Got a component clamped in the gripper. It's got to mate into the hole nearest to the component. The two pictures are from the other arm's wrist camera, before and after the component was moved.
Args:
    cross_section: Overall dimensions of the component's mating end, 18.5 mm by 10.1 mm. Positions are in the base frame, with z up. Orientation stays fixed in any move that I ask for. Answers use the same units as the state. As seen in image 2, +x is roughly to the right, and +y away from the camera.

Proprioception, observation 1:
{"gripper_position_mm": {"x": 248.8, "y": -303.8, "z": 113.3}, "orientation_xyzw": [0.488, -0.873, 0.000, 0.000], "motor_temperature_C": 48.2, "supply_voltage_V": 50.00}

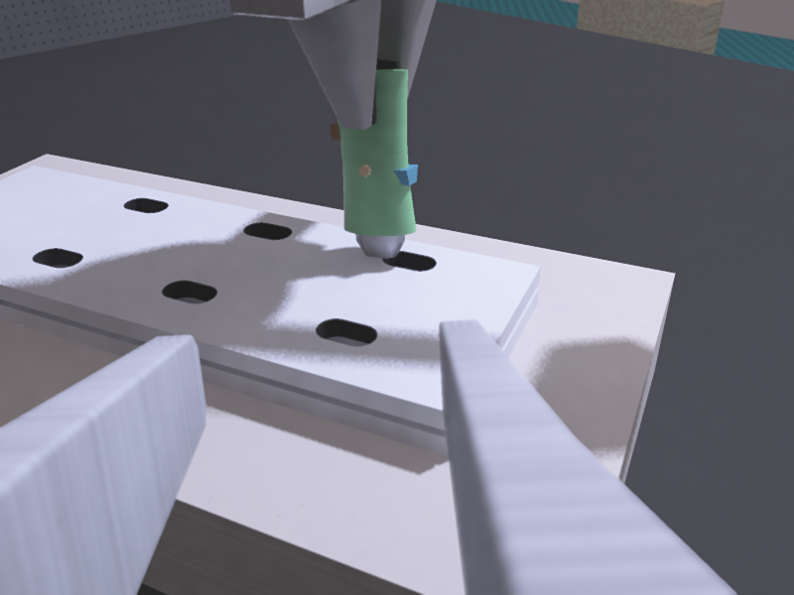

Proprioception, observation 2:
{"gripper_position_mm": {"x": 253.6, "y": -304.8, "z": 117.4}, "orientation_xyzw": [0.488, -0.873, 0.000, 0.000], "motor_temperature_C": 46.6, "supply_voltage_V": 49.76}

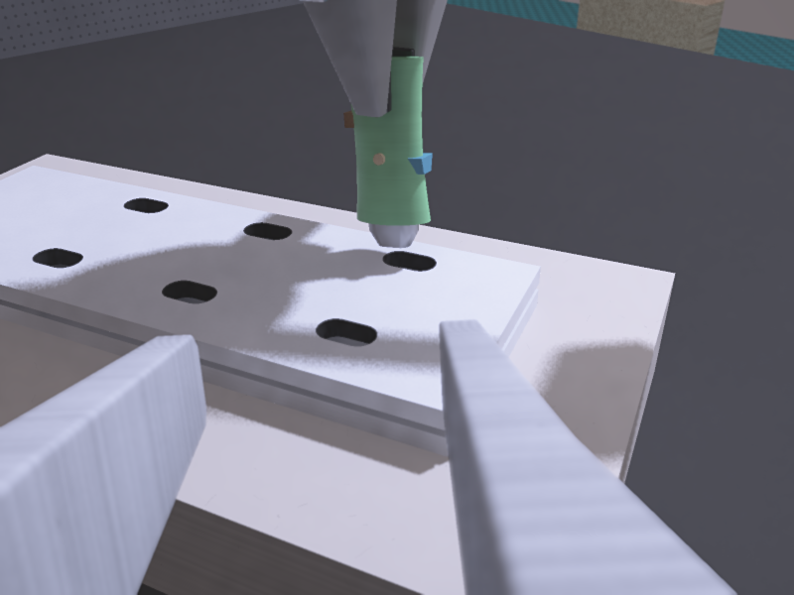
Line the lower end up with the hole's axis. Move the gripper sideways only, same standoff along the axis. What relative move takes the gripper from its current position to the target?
{"x": 4.8, "y": -3.1, "z": 0.0}
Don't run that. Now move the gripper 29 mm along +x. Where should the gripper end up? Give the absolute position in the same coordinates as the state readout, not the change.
{"x": 282.6, "y": -304.8, "z": 117.4}
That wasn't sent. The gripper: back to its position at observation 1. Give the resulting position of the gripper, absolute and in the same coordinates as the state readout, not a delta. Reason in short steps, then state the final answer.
Now at {"x": 253.6, "y": -304.8, "z": 117.4}
Move by {"x": -4.8, "y": 1.0, "z": -4.1}
x: 253.6 - 4.8 = 248.8
y: -304.8 + 1.0 = -303.8
z: 117.4 - 4.1 = 113.3
Final answer: {"x": 248.8, "y": -303.8, "z": 113.3}
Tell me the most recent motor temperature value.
46.6 C
